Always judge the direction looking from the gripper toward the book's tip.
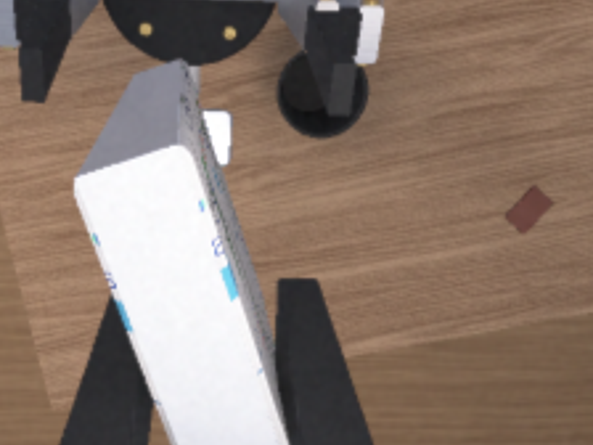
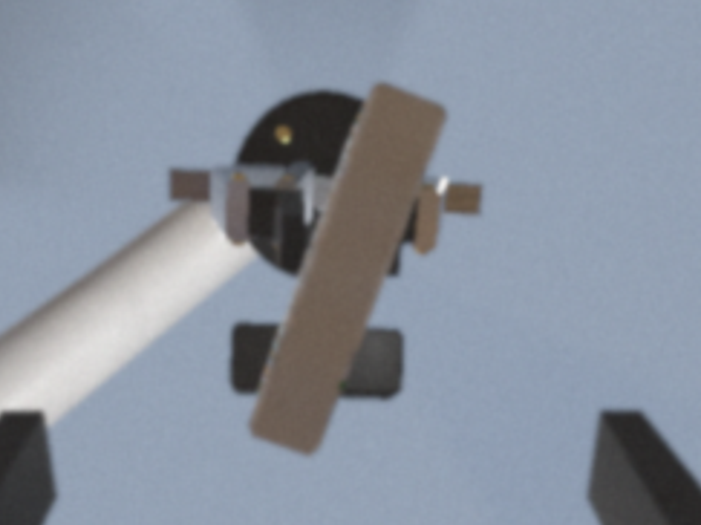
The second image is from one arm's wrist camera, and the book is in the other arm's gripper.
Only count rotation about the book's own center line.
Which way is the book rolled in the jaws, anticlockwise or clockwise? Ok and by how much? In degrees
18° anticlockwise

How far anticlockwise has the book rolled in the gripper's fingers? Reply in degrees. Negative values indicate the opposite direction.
18
